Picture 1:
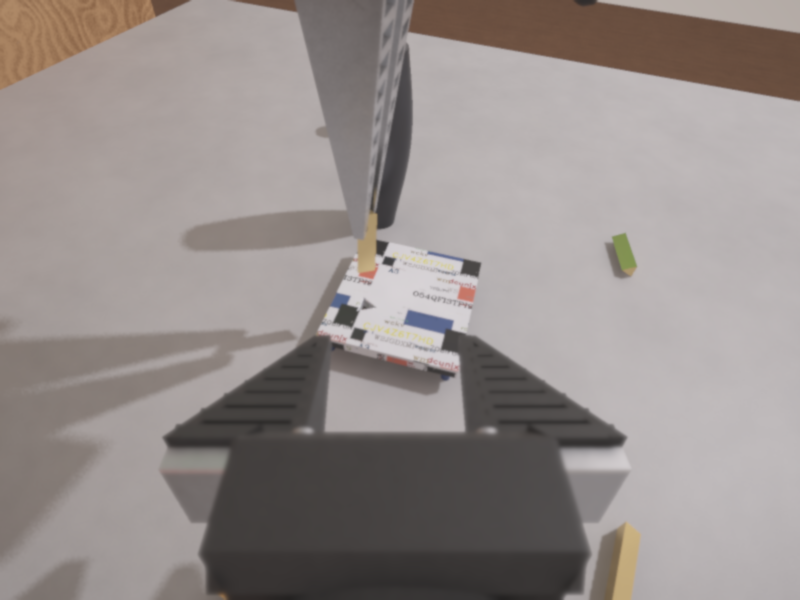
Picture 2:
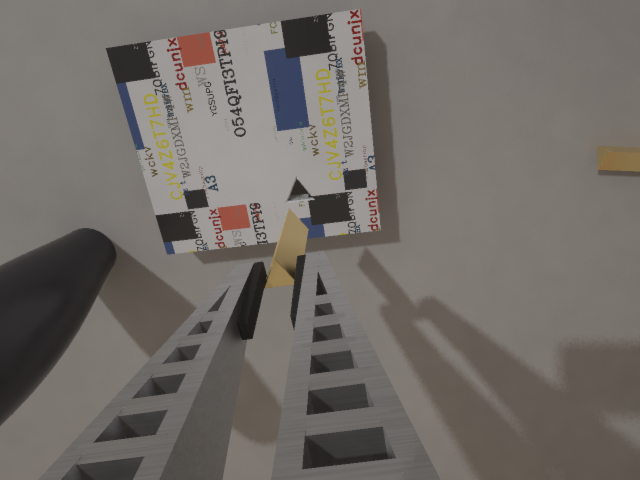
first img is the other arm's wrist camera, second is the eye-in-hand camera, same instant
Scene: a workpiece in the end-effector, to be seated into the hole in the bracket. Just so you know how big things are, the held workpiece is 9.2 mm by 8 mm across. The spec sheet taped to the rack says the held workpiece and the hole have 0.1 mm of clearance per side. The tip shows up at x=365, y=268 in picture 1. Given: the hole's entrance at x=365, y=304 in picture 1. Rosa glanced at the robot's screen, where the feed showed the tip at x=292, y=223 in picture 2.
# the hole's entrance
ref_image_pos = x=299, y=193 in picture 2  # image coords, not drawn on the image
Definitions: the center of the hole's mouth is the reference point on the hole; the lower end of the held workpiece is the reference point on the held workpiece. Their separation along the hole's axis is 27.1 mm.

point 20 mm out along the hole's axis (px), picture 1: x=366, y=279
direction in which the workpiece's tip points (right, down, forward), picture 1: [-0.06, 0.68, 0.73]
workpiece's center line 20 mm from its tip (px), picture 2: x=285, y=251
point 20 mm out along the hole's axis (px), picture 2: x=295, y=212
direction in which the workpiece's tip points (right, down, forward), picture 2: [0.05, -0.42, 0.91]
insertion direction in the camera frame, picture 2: [0.03, -0.42, 0.91]
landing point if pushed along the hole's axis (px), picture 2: x=298, y=195
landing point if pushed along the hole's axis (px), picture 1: x=364, y=304
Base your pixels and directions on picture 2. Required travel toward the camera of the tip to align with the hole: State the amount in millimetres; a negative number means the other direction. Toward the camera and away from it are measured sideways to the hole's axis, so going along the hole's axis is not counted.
0.8
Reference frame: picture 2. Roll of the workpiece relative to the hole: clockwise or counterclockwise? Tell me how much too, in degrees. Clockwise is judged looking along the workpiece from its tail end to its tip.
3 degrees counterclockwise
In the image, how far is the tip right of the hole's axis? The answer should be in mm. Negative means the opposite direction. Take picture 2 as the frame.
-0.2
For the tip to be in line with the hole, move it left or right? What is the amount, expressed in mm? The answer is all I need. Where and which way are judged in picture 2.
0.2 mm right
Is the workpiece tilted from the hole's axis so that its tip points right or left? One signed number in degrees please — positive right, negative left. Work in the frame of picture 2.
1
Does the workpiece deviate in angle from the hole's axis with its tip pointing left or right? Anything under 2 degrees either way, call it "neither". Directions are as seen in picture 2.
neither
